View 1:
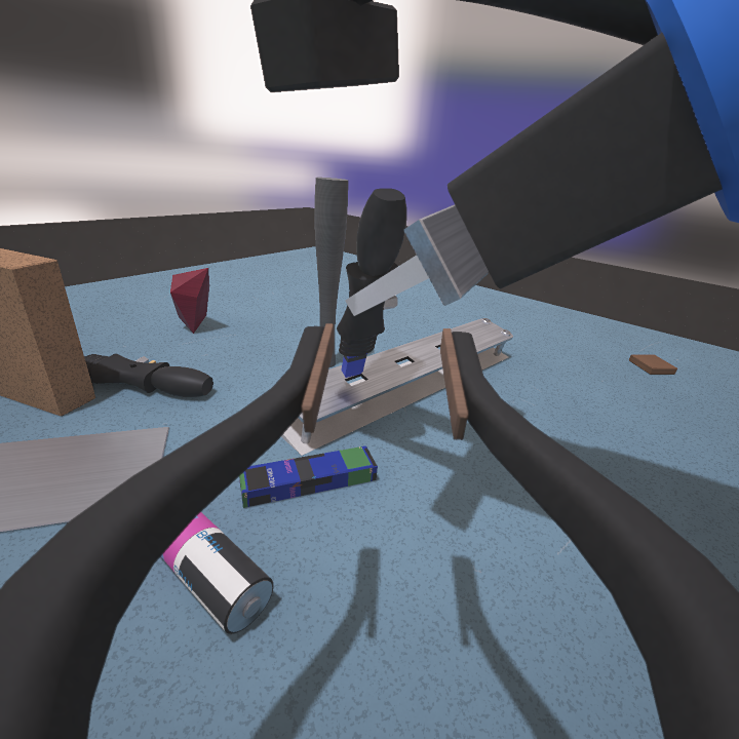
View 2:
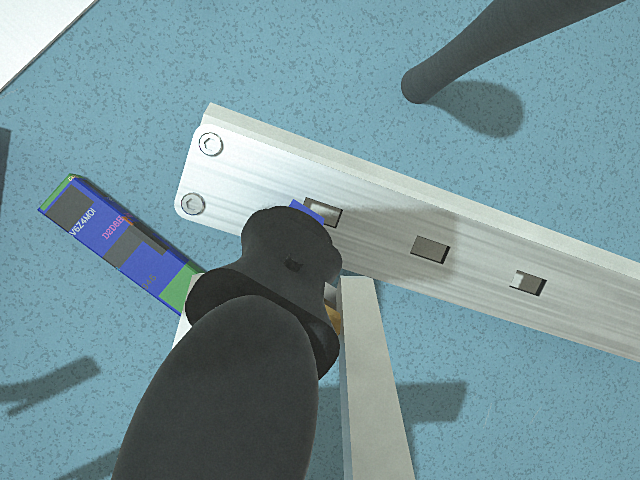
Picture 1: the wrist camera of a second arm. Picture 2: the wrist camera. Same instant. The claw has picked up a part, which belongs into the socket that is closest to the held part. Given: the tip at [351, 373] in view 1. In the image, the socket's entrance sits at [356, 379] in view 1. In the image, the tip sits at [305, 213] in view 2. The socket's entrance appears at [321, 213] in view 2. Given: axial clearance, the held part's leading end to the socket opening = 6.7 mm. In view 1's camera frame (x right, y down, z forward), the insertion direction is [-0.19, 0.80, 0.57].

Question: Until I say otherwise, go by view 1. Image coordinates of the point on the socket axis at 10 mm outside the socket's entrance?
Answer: [359, 365]

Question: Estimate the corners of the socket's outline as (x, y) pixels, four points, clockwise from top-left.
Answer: [344, 379], [361, 373], [368, 379], [351, 385]

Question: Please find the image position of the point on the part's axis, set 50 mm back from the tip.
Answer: [367, 299]

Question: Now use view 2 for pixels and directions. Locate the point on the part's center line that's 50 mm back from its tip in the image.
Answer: [279, 283]

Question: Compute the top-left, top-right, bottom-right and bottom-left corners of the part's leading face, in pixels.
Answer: [296, 200], [321, 216], [314, 226], [289, 210]

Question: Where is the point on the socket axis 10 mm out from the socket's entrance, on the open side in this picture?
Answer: [325, 219]

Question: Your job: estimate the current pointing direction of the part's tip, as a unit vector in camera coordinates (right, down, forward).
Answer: [0.06, -0.32, 0.95]

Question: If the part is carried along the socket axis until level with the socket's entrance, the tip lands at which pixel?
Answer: [303, 209]

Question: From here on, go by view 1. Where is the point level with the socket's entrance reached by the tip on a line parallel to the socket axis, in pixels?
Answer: [349, 383]

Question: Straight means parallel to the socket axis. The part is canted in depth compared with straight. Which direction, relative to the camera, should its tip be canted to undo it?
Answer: Toward the camera

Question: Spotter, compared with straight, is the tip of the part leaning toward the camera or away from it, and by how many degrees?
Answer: Away from the camera, 11°

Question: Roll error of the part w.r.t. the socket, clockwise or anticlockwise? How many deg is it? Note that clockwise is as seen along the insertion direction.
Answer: Clockwise, 12 deg

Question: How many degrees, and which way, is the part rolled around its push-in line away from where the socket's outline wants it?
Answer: 12° clockwise.

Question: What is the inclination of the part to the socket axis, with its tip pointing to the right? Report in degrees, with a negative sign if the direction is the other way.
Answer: 0

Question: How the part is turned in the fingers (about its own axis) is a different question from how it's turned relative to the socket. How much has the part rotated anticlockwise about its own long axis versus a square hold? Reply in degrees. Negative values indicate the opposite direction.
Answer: -29

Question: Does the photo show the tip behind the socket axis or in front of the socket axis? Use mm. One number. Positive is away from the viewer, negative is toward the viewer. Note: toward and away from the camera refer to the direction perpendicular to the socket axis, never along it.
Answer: -5

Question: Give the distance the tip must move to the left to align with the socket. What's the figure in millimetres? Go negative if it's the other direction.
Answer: -3

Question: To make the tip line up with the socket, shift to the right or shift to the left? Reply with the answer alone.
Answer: Right

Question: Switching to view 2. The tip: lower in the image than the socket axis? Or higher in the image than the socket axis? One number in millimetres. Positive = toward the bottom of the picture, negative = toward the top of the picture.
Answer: -1

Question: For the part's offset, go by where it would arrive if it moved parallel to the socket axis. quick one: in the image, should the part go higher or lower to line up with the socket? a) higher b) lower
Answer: b

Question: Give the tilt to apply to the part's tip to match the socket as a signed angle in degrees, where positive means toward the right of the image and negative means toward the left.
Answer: -10°

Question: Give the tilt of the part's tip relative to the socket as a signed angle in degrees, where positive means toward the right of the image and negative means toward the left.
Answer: +10°
